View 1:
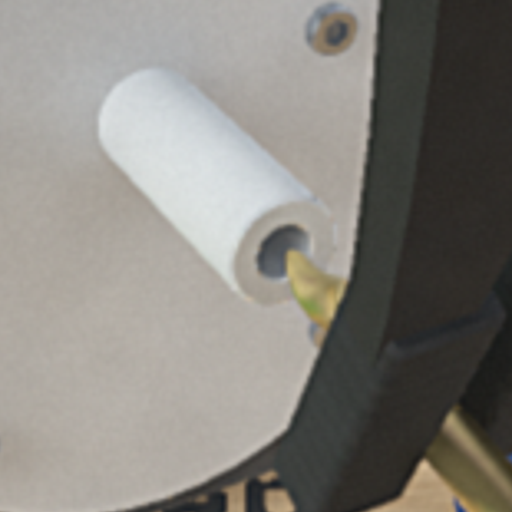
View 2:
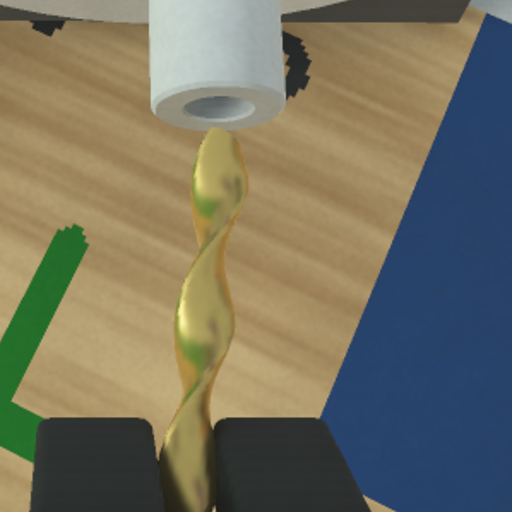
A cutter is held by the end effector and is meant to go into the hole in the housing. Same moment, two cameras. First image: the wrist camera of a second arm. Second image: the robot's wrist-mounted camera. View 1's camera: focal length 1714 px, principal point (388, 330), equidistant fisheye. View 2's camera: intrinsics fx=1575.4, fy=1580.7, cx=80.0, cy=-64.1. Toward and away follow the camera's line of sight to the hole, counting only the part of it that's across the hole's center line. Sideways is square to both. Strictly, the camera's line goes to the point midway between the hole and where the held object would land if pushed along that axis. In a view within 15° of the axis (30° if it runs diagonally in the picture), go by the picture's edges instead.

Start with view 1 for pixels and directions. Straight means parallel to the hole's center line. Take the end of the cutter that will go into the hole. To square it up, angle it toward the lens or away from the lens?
Toward the lens
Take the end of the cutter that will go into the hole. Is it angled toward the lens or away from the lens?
Away from the lens
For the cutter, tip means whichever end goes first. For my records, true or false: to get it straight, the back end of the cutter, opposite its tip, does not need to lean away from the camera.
False
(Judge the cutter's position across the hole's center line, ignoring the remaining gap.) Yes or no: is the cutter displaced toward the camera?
No
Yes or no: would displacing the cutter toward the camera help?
Yes
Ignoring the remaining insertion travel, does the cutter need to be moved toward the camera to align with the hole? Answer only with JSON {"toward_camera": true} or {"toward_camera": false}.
{"toward_camera": true}
